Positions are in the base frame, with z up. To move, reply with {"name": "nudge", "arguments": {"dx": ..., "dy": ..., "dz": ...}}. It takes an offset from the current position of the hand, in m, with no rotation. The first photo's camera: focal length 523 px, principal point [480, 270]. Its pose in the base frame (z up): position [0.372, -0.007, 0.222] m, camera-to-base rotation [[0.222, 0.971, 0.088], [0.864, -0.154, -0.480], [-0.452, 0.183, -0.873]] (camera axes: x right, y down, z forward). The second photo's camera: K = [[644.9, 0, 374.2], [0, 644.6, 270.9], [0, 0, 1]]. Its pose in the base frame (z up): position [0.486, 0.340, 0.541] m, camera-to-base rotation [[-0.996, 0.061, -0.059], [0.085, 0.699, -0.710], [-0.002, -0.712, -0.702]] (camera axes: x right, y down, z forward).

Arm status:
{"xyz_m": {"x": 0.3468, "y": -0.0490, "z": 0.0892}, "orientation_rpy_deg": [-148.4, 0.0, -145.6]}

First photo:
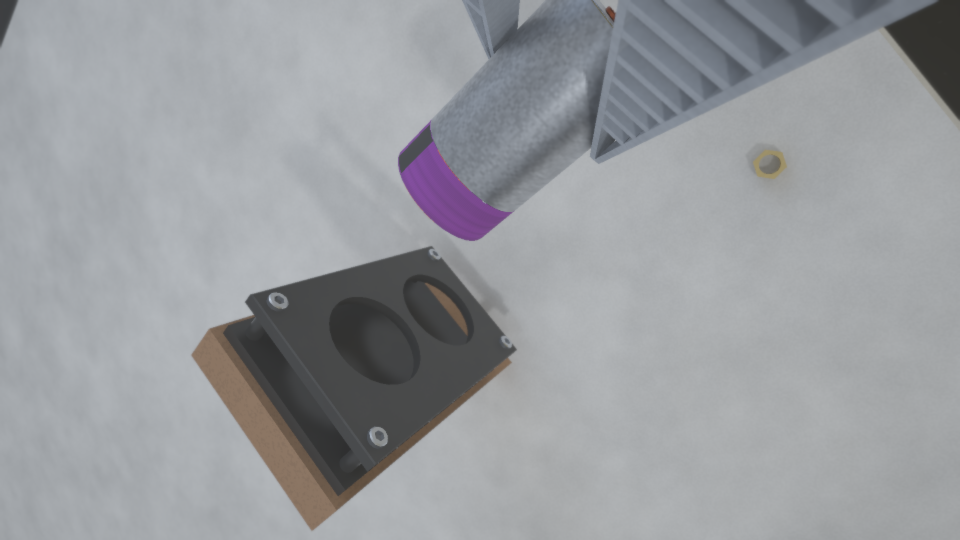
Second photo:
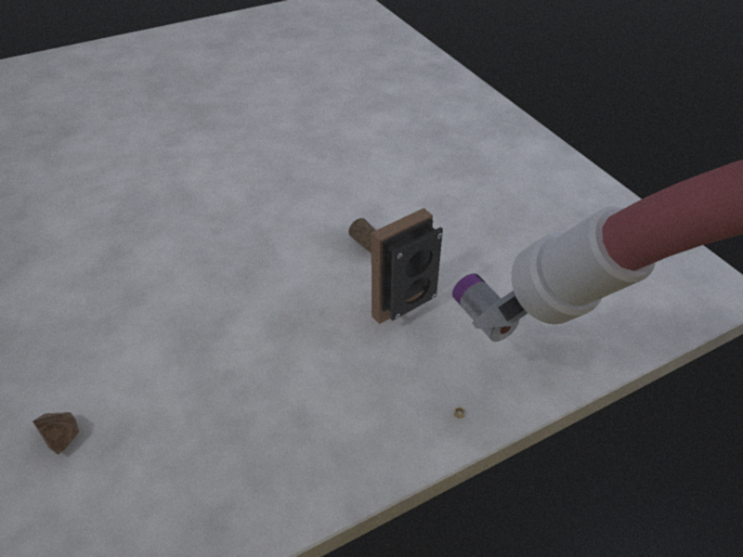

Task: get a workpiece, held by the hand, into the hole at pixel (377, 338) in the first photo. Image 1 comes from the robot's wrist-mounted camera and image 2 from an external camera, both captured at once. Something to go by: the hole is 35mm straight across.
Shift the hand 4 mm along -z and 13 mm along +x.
{"name": "nudge", "arguments": {"dx": 0.0130, "dy": 0.0000, "dz": -0.0040}}
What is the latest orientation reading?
[-148.4, 0.0, -145.6]
